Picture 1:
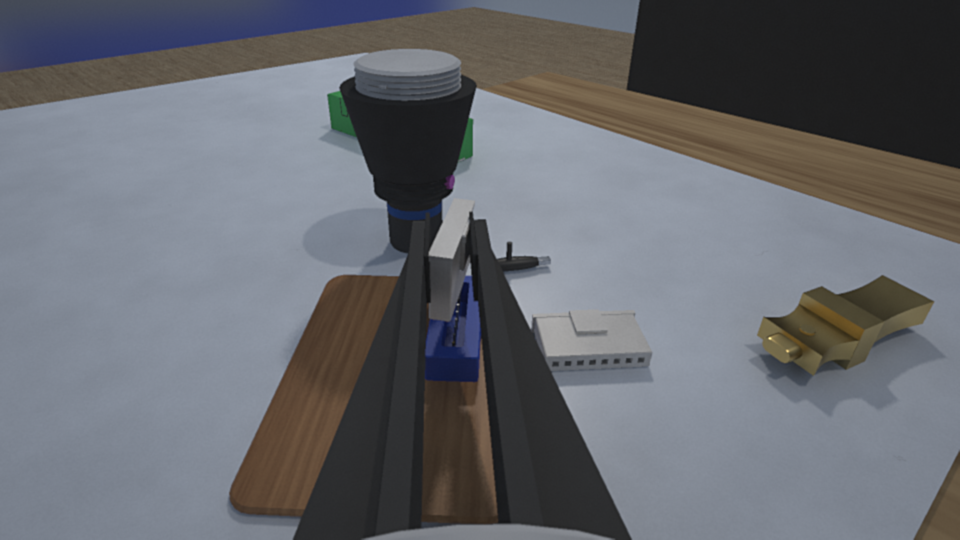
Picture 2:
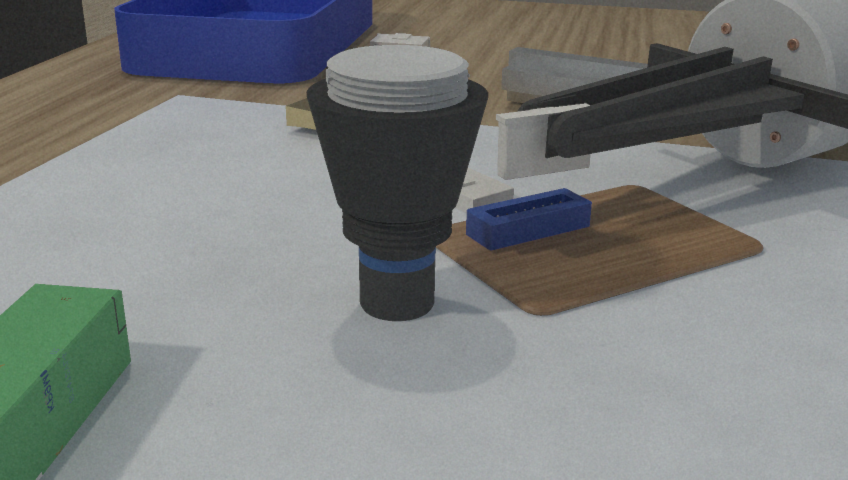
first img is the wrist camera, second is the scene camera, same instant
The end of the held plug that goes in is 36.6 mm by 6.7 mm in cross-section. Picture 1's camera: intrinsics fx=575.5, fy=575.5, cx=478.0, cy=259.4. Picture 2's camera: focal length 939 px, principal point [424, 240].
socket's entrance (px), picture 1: [456, 311]
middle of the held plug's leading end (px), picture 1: [451, 287]
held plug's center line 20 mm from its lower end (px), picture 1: [453, 234]
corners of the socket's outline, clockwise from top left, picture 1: [450, 281], [469, 282], [463, 347], [440, 346]
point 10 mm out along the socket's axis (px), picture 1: [456, 288]
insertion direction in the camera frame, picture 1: [-0.01, 0.85, 0.53]
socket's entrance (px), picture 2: [530, 205]
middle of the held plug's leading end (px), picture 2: [543, 171]
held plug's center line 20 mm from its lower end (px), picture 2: [546, 119]
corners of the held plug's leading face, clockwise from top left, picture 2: [496, 175], [580, 162], [590, 167], [505, 180]
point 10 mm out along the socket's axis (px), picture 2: [531, 180]
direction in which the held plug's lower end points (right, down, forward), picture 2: [0.01, 0.92, 0.38]
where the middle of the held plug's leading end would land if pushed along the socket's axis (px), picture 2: [541, 204]
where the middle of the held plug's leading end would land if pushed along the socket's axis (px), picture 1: [451, 319]
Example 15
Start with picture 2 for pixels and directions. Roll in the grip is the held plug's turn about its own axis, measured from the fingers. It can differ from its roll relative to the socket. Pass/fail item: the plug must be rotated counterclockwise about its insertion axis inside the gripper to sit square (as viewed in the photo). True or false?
True
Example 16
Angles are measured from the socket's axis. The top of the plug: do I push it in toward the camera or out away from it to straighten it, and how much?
In toward the camera, 2 degrees
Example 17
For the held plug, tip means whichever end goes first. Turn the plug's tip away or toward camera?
away
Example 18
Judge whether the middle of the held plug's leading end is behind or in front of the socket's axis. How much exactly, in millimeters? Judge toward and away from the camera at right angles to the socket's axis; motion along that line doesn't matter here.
behind, 1.8 mm
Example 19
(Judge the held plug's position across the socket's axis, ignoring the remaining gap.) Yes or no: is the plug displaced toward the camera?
No
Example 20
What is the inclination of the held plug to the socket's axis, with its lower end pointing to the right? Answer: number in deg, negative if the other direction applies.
1
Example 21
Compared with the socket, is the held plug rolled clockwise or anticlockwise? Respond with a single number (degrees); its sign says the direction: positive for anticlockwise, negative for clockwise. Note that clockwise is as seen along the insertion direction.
-7
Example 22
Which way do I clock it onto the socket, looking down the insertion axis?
Counterclockwise
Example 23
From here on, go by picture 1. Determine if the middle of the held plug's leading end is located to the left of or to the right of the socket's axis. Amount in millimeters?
left, 1.6 mm
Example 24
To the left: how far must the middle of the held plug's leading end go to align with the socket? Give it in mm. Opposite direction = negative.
-1.6
